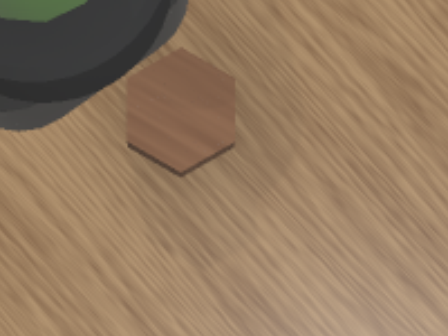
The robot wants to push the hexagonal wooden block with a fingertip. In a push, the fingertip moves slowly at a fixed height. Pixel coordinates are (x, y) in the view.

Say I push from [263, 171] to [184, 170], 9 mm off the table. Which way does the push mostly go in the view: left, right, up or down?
left

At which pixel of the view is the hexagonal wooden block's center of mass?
[181, 113]

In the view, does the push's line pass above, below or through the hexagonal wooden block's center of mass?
Below it

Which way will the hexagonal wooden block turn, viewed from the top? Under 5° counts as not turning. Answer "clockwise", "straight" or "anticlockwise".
clockwise
